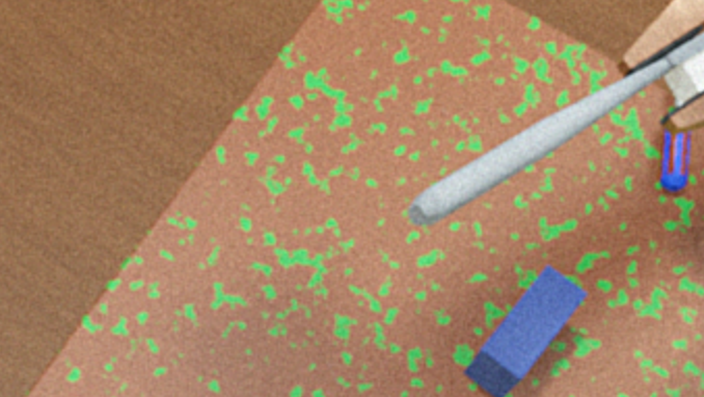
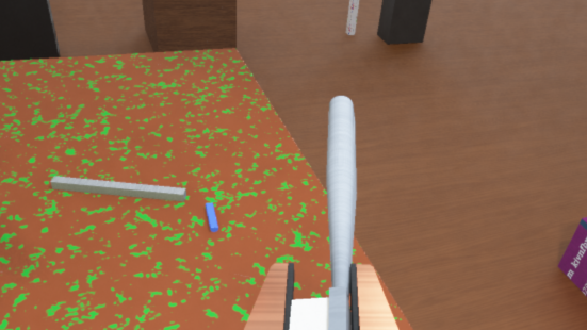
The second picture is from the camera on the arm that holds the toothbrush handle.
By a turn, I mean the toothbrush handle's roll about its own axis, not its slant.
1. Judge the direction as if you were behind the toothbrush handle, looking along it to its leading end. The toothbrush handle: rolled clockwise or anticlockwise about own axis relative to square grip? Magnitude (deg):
anticlockwise, 9 deg
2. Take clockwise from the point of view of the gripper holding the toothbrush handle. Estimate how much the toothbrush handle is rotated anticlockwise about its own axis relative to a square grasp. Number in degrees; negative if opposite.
+9
